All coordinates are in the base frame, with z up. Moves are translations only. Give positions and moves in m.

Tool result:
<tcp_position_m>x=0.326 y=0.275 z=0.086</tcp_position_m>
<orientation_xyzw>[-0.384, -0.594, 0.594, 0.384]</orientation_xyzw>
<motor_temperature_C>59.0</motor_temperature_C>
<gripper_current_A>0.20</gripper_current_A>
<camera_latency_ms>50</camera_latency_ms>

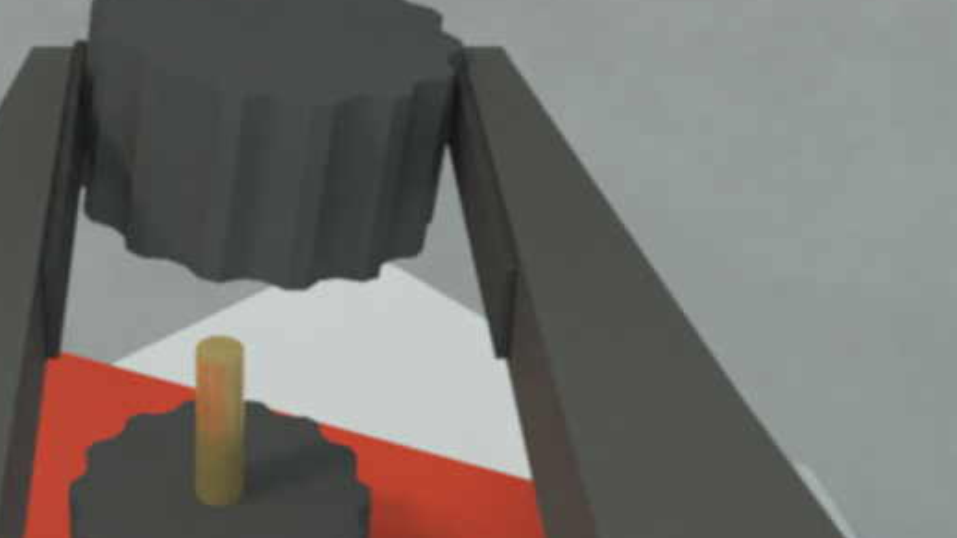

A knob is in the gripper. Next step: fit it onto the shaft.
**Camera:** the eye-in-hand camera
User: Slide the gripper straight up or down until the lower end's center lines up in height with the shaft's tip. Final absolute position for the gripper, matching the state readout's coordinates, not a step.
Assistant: x=0.326 y=0.275 z=0.060
